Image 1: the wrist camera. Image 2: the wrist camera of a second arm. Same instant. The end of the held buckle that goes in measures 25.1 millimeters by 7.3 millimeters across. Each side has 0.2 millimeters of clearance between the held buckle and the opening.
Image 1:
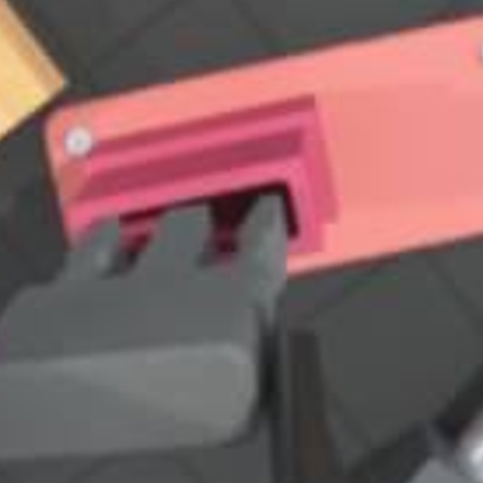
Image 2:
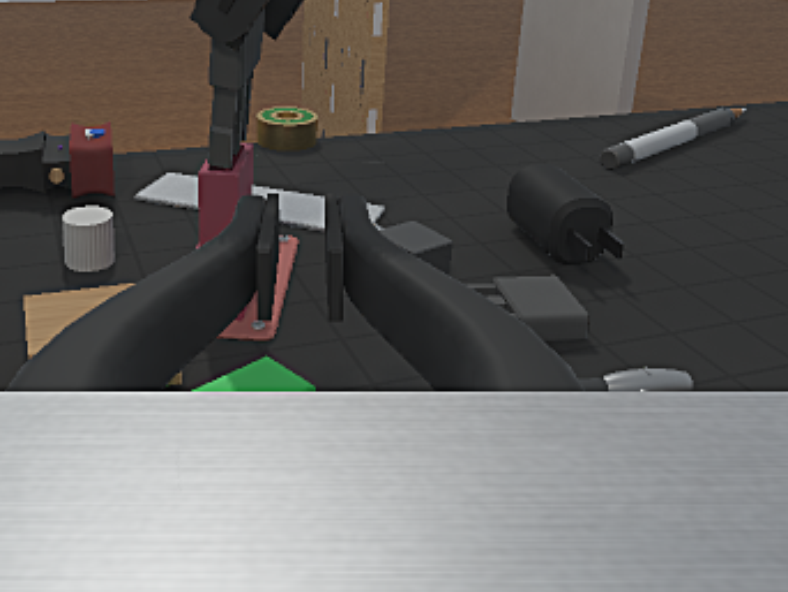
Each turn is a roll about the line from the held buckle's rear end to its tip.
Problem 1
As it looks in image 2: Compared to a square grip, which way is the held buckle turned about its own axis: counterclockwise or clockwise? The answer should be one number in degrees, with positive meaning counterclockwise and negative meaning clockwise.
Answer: 10
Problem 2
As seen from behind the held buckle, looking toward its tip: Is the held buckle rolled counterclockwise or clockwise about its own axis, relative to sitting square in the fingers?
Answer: counterclockwise
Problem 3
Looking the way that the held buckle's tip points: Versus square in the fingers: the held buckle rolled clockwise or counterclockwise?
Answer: counterclockwise
